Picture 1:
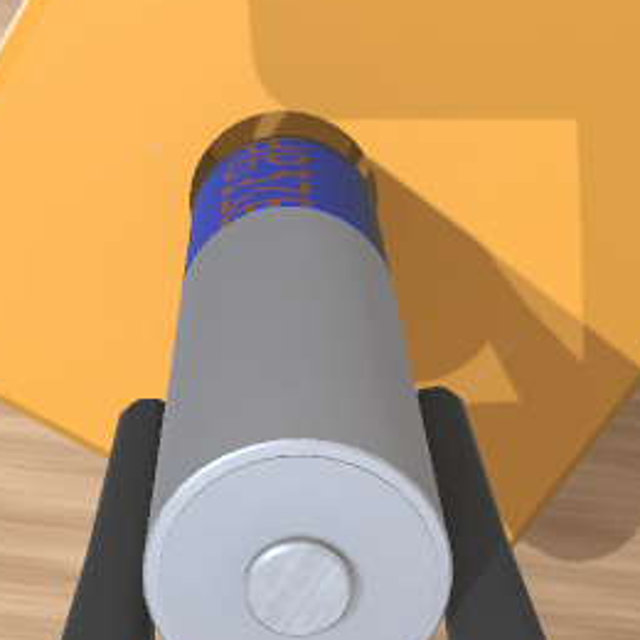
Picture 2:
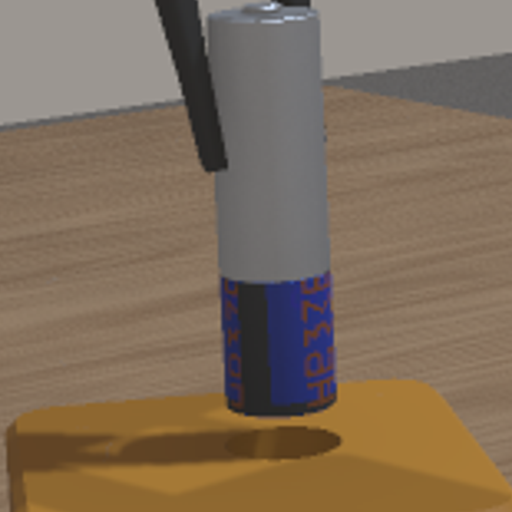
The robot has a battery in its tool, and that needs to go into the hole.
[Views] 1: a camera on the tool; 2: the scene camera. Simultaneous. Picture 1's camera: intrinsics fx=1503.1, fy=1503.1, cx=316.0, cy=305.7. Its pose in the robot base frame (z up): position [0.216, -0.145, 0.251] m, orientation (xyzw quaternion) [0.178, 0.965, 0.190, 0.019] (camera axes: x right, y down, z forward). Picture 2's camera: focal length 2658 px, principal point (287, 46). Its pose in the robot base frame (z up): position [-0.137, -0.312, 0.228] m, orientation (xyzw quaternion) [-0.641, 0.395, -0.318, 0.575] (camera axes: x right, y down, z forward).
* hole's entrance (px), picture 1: (284, 202)
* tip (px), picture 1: (284, 223)
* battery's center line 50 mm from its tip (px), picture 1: (293, 461)
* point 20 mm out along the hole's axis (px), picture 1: (286, 271)
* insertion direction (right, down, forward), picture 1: [-0.03, -0.37, 0.93]
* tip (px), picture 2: (281, 403)
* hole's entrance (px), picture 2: (283, 442)
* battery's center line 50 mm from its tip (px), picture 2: (266, 104)
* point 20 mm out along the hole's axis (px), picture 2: (277, 324)
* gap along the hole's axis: 6.6 mm
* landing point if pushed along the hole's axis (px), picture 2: (283, 442)
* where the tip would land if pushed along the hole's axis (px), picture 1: (284, 202)
